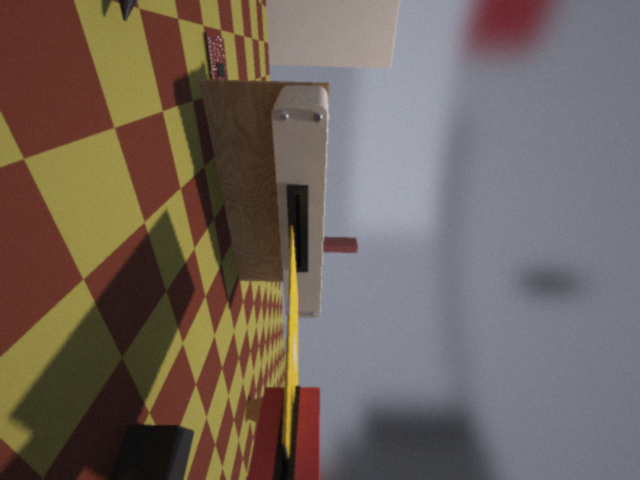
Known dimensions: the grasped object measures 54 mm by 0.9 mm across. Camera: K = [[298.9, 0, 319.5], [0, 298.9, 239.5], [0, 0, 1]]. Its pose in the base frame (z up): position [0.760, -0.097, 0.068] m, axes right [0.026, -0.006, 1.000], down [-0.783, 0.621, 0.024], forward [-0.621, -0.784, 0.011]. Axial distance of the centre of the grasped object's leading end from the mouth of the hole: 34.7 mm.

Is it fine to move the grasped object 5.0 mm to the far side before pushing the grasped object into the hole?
No. Tilt the grasped object's rear end 3.4° left, pivoting on its tip. Then make that move, and push it straight in.
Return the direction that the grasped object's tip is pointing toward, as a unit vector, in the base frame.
[0.00, -1.00, -0.06]
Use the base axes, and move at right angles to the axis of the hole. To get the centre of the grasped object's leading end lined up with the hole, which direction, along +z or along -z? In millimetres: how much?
0.5 mm -z
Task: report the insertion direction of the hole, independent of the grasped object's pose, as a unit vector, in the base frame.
[0.00, -1.00, 0.00]
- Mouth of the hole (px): (298, 234)
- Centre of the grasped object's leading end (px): (294, 268)
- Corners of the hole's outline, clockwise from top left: (295, 194), (299, 194), (301, 267), (297, 267)
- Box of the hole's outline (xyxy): [295, 194, 301, 267]
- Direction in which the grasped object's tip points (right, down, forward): [-0.05, -0.62, 0.78]
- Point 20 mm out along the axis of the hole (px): (296, 256)
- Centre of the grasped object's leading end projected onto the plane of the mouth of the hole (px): (299, 228)
